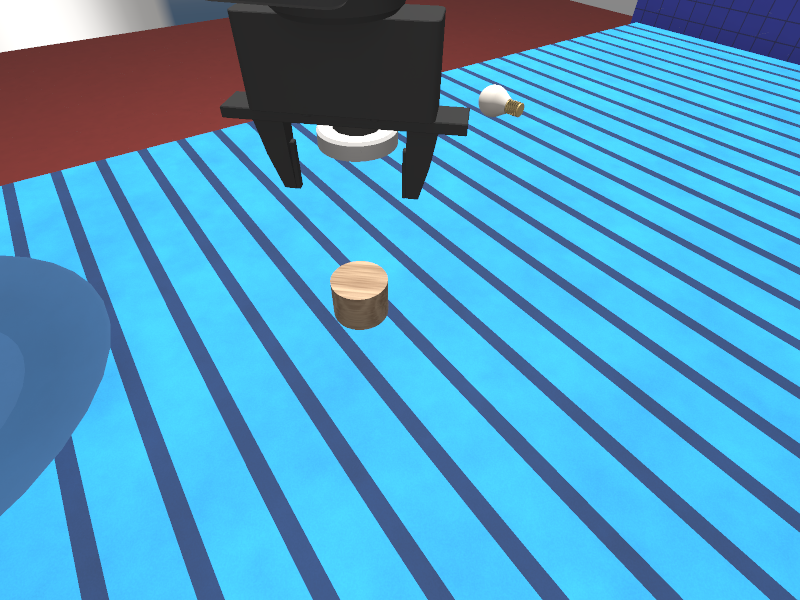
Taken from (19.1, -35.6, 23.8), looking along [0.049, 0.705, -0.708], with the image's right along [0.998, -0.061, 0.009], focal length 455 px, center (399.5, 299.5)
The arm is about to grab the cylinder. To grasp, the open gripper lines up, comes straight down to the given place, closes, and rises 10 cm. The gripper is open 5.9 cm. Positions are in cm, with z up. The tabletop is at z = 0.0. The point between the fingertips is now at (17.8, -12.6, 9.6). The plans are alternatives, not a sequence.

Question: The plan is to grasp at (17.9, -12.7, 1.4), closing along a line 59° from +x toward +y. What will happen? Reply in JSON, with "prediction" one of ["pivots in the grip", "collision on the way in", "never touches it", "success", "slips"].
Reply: {"prediction": "success"}

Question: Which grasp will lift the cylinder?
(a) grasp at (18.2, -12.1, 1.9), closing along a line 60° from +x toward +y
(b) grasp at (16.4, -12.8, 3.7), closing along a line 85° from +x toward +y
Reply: (a)

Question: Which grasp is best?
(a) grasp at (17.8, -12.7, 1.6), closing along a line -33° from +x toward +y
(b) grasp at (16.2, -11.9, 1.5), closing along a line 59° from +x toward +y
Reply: (a)

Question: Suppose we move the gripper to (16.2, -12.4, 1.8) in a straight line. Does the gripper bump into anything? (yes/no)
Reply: yes

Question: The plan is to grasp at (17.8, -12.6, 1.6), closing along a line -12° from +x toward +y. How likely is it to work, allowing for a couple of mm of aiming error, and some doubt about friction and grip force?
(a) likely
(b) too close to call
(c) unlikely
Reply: a

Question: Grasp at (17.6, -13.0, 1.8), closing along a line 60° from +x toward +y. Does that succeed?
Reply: Yes.

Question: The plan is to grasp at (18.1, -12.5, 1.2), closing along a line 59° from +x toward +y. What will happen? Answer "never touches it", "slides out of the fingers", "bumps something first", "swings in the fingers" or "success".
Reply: success
